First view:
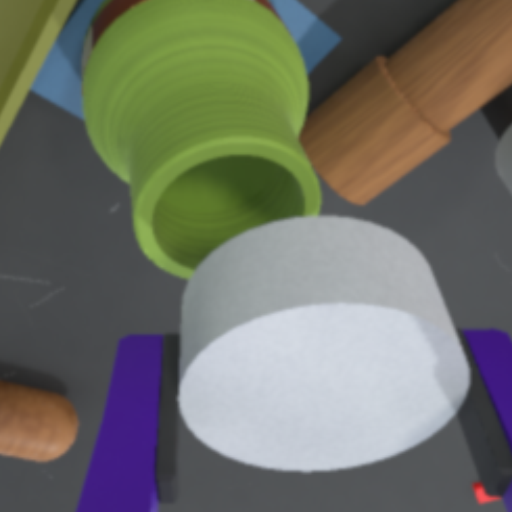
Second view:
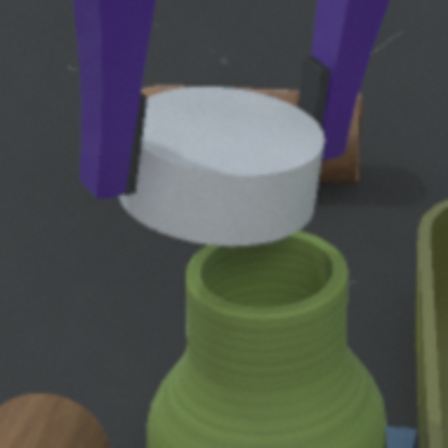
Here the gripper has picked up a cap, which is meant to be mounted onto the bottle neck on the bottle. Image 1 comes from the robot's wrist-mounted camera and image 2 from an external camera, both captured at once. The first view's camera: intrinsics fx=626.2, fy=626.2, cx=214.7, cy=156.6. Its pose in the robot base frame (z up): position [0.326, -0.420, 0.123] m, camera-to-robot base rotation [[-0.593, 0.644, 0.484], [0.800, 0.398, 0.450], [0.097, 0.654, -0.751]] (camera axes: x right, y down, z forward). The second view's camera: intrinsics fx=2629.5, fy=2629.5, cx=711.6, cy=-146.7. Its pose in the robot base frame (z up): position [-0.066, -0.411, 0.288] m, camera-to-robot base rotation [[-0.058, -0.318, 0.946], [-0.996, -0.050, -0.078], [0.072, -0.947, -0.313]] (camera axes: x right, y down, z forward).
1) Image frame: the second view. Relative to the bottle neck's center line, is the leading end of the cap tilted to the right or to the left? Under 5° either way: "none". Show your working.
Leading end at [216, 199]
10 mm back along its center line: [223, 150]
If it were straight, that would be at [216, 152]
The difference has a component of 7.2 px to the right
At about 5.6 px/mm, that's 7.2 / 5.6 = 1.3 mm
Its tail end leans asin(1.3 / 10) = 7° that way, so its leading end points to the left
So: Left
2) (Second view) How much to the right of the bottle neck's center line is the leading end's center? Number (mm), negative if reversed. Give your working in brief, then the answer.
Leading end at [216, 199], bottle neck at [267, 270]
Gap along the axis ≈ 16.1 mm
Pushed straight on, it lands at [217, 273]
Its miss has a component of 49.5 px to the left
Scale that way ≈ 5.46 px/mm
Offset = 49.5 / 5.46 = 9.1 mm
So: -9.1
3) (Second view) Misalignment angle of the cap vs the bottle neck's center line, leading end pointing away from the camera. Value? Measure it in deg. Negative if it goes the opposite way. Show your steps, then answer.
If it were straight, the cap would be seen about 58° from end-on
It's seen about 63° from end-on
Its tail end leans 63 - 58 = 5° further from the camera, so its leading end points nearer to the camera
So: -5
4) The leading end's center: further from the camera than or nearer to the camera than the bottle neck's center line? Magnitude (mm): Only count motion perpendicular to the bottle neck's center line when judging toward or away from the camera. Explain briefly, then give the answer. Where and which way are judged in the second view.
The second view: leading end at [216, 199], bottle neck at [267, 270]
The first view: leading end at [307, 307], bottle neck at [229, 217]
Let g be the gap along the axis, d the offset away from the second view's camera, and s the offset to the right in the second view
s ≈ -9.1 mm
In the second view it looks 13.1 mm out along the axis: 0.83 g + 0.55 d + 0.01 s = 13.1
In the first view it looks 7.1 mm across the axis (right is positive): -0.67 d - 0.74 s = 7.1
Solving: g = 16.3 mm, d = -0.5 mm
So: Nearer, 0.5 mm
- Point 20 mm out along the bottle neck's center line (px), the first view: [258, 318]
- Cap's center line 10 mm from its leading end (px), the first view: [317, 369]
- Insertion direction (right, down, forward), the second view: [-0.07, 0.91, 0.41]
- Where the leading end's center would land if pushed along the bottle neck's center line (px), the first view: [278, 230]
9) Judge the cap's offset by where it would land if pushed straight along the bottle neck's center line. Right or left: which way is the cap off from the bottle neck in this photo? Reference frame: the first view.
It's off to the right.
